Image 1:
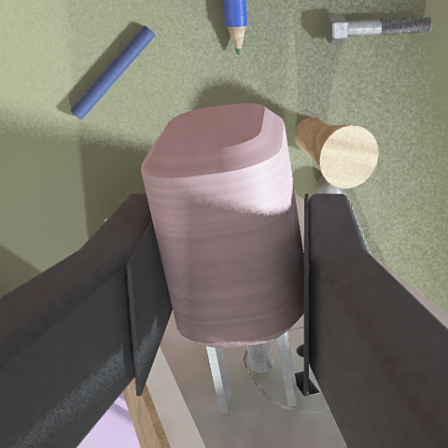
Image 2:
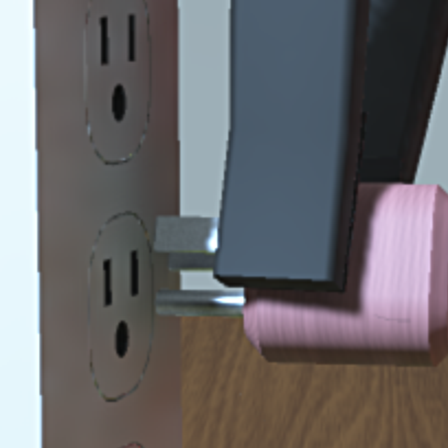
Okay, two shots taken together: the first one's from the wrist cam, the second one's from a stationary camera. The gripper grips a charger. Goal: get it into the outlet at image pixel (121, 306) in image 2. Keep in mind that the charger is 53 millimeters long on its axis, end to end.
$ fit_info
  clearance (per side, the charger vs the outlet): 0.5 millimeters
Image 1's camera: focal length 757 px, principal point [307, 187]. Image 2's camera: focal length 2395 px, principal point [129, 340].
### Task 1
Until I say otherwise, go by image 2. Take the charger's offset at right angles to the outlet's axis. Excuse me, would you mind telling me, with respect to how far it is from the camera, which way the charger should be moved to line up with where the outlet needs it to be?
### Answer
Nearer the camera
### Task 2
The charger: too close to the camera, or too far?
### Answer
Too far
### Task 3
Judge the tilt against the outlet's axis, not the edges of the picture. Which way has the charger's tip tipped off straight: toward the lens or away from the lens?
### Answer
Toward the lens, by 8°.
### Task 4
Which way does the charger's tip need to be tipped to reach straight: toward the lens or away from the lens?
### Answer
Away from the lens, by 8°.
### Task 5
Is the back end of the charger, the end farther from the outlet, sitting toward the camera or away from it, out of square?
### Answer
Away from it
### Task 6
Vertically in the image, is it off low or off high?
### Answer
High
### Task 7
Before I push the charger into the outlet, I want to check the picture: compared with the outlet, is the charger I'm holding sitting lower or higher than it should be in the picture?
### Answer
higher
